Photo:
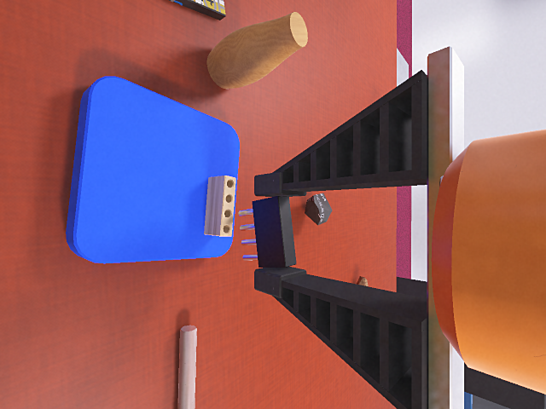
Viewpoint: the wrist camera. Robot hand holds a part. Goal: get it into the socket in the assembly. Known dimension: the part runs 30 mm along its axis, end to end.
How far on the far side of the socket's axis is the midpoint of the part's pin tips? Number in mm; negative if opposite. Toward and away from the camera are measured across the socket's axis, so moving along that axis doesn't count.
8.3
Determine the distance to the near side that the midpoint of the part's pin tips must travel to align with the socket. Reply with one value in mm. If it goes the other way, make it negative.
8.3
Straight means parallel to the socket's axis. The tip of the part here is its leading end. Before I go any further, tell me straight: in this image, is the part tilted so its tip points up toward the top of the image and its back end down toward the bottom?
No
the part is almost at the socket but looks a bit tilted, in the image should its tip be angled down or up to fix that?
its tip should be angled up.
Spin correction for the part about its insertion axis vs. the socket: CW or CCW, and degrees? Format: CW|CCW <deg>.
CW 5
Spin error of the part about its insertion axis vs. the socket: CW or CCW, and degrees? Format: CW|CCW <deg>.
CCW 5
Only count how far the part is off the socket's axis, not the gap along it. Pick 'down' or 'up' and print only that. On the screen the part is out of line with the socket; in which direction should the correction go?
up
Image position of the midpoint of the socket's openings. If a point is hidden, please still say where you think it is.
(228, 206)
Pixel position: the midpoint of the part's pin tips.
(242, 235)
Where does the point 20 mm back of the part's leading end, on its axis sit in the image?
(270, 232)
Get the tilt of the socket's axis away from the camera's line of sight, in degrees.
40
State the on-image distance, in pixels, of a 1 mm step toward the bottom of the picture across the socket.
1.9
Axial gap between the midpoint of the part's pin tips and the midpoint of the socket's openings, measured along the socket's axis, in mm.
3.2 mm
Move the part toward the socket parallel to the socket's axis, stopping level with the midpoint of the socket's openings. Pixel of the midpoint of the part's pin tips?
(238, 235)
